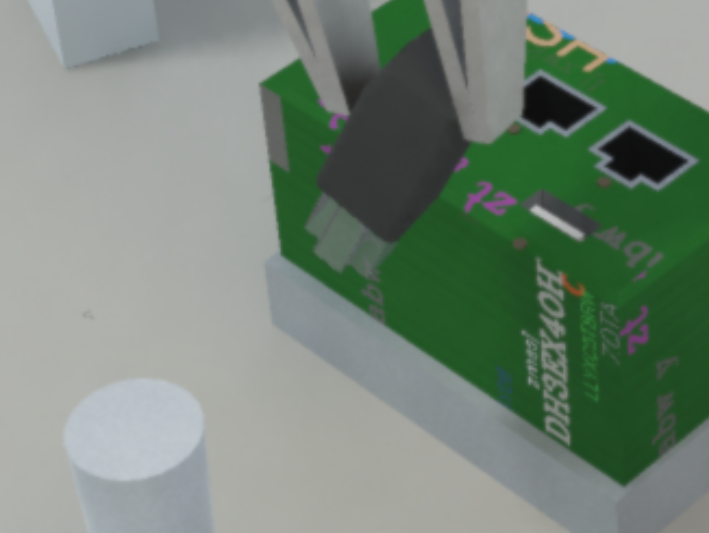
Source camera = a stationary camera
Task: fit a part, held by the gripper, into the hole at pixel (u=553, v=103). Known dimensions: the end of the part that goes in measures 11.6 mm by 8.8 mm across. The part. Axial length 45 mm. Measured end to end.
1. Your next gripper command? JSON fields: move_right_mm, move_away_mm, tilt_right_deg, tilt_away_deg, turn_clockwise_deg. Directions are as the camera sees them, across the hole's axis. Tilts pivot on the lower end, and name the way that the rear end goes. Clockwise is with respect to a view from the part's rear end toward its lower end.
{"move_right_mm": 31.8, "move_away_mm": 30.6, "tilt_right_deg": -20, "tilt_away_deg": 19, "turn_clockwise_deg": 11}
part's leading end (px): (348, 239)
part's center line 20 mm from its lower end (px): (387, 169)
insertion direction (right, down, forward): [0.06, 0.79, 0.61]
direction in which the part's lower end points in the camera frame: [-0.30, 0.55, 0.78]
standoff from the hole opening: 3 mm
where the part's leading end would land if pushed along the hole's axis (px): (349, 254)
